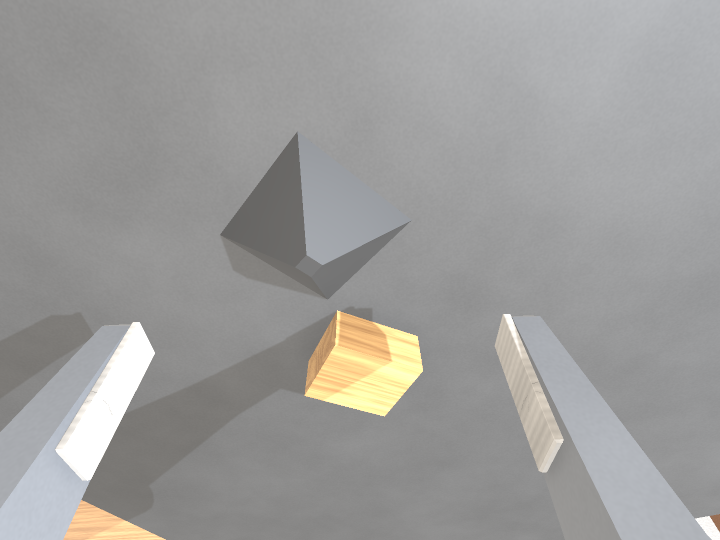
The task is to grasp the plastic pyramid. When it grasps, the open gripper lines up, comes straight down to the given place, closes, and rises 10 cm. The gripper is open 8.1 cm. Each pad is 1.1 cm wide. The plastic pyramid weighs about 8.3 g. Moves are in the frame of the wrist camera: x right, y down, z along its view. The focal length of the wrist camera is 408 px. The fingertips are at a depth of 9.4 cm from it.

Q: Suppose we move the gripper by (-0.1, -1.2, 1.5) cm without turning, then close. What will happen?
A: It slips out of the fingers as they lift.

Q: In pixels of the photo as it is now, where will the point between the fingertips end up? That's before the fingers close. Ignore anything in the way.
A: (325, 278)

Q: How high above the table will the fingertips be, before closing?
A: 1.0 cm

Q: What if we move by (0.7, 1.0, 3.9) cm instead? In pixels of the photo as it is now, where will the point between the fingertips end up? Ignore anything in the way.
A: (355, 345)
